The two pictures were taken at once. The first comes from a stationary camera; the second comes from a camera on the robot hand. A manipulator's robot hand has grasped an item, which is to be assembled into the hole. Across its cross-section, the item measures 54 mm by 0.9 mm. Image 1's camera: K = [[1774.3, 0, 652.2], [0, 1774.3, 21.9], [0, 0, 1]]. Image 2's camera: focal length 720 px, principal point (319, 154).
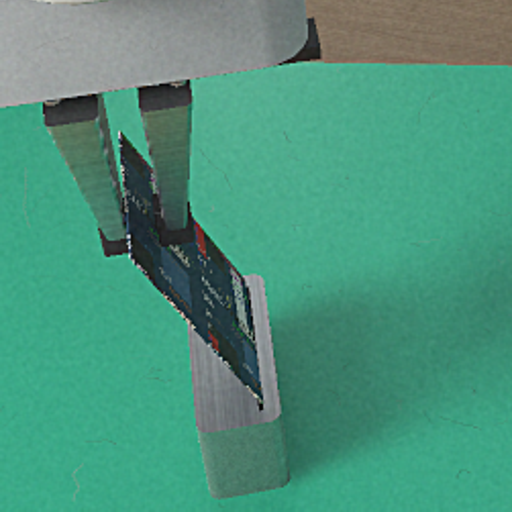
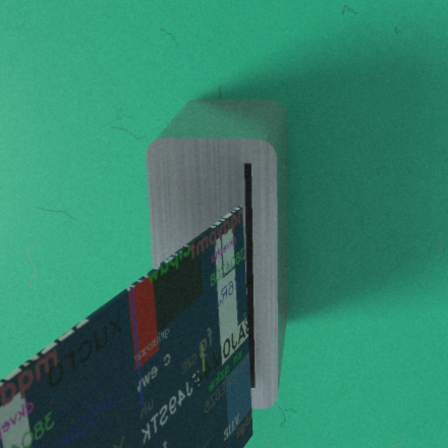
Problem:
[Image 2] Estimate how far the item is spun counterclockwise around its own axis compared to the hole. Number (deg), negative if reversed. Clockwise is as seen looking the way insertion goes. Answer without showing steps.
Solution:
+1
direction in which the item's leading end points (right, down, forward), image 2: [0.37, -0.28, 0.88]
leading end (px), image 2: (246, 325)
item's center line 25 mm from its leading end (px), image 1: (218, 300)
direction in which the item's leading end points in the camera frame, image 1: [0.30, 0.65, 0.70]
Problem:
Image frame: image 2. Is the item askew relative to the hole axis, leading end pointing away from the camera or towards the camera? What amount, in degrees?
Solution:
6° towards
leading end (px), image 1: (253, 340)
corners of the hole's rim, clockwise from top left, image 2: (244, 167), (251, 167), (254, 385), (248, 385)
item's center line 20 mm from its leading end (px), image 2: (196, 379)
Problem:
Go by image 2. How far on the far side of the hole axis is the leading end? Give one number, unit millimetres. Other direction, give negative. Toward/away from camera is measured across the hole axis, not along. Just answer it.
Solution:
+5.1
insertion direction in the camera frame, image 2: [0.02, -0.29, 0.96]
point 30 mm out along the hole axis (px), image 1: (244, 288)
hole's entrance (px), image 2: (249, 281)
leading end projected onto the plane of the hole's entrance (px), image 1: (256, 358)
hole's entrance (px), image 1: (253, 346)
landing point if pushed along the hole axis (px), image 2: (251, 303)
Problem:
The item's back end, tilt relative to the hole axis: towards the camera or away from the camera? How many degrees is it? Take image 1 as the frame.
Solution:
0°
